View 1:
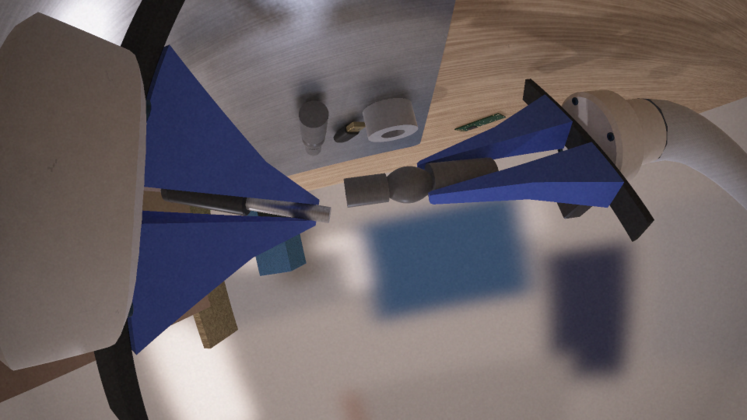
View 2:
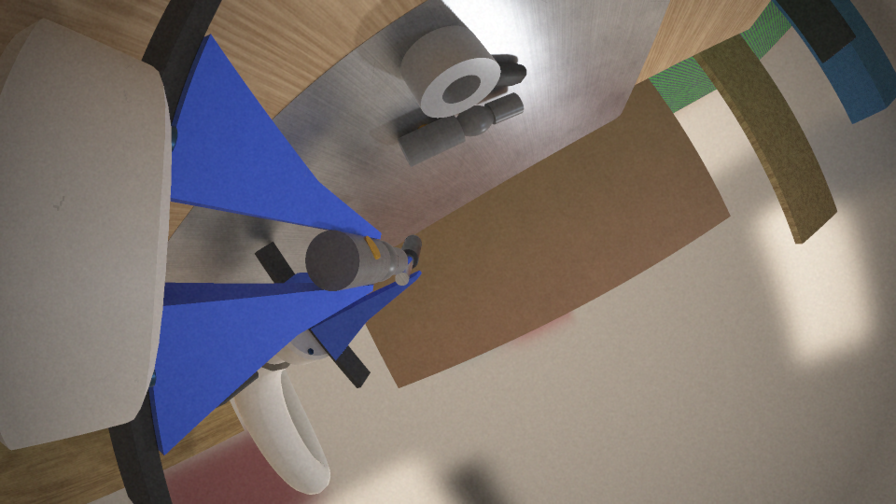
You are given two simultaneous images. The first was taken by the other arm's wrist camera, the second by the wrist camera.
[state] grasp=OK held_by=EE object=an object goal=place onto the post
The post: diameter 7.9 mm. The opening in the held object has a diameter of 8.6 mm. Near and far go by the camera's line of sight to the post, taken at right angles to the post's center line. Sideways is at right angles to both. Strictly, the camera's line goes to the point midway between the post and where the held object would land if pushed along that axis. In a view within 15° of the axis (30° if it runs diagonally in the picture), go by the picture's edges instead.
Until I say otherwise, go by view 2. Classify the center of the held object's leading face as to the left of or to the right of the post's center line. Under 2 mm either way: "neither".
Left
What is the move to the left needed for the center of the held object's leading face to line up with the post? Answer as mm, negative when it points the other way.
-7.1
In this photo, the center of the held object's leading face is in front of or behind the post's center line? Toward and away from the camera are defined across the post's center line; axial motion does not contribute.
In front
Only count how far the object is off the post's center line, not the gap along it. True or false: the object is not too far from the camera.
True
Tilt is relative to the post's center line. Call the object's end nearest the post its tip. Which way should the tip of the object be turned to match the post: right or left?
Left
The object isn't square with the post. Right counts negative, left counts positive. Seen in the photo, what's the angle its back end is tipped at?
12.7°
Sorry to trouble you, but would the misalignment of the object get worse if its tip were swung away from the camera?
Yes
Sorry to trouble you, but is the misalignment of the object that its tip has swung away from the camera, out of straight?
Yes
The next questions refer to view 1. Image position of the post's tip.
[329, 215]
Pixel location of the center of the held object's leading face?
[345, 193]
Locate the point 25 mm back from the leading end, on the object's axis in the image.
[394, 186]
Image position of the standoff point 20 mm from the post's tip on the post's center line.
[370, 221]
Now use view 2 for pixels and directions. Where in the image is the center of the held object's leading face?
[394, 261]
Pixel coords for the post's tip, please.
[402, 278]
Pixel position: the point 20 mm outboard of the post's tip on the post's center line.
[398, 291]
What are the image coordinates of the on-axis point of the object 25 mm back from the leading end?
[381, 260]
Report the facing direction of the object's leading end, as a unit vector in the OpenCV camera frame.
[0.10, 0.03, 0.99]
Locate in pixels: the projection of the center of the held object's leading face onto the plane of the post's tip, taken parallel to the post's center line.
[396, 258]
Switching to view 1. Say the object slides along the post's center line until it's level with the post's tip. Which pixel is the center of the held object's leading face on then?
[334, 191]
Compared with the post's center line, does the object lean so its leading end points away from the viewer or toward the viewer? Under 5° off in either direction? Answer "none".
none
